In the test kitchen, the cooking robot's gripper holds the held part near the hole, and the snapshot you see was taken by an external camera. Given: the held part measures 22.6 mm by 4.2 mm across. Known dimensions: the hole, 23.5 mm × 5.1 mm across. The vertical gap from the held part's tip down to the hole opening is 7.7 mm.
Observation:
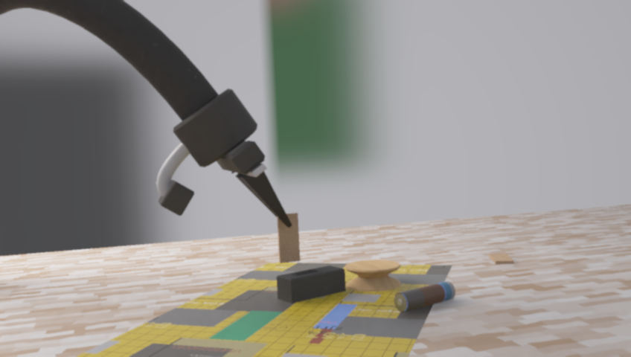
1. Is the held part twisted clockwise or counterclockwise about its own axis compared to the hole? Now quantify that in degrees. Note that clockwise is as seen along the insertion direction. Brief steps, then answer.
Across its tip, its midline runs from (279, 263) to (299, 260)
Matched to the hole, that would run from (281, 263) to (298, 260)
So it's rolled about 18° clockwise
Final answer: clockwise, 18°

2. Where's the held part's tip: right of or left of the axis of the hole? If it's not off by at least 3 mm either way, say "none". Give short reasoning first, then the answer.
Tip at (289, 261), hole at (304, 271)
Gap along the axis ≈ 7.7 mm
Pushed straight in, it lands at (290, 268)
Its miss has a component of 14.4 px left
Scale that way ≈ 0.93 px/mm
Offset = 14.4 / 0.93 = 15.5 mm
Final answer: left

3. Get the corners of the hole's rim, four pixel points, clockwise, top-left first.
(294, 272), (312, 269), (315, 269), (296, 273)

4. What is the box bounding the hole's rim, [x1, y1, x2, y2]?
[294, 269, 315, 273]

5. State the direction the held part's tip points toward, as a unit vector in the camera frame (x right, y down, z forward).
[0.05, 1.00, 0.04]

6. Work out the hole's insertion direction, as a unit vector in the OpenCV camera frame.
[0.05, 1.00, 0.04]

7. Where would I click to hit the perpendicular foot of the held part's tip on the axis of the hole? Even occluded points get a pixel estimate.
(304, 264)

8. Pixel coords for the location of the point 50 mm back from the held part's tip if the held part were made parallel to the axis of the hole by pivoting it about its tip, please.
(287, 216)
